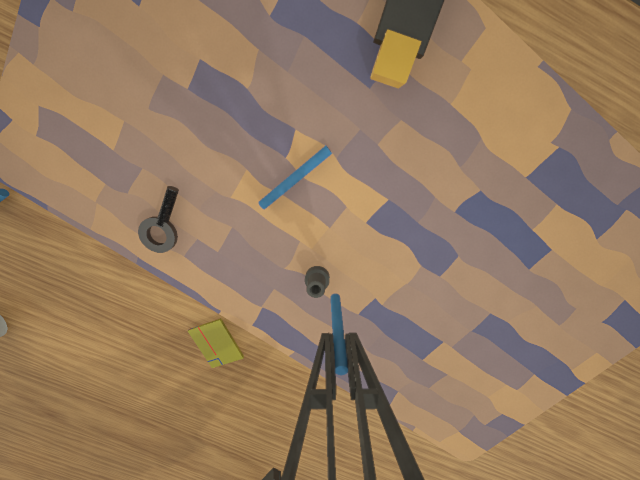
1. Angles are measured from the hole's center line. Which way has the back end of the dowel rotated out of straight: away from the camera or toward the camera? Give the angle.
Away from the camera, 6°
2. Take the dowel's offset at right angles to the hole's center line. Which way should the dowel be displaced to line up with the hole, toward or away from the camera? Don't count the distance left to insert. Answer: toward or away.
toward
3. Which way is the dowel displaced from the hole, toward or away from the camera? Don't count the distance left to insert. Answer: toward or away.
away
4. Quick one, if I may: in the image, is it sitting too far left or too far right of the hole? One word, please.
right
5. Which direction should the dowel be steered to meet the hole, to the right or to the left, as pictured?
It should be steered to the left.
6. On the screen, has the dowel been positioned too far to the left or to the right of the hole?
It has been positioned too far to the right.
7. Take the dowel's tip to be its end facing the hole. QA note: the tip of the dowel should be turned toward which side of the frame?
Right
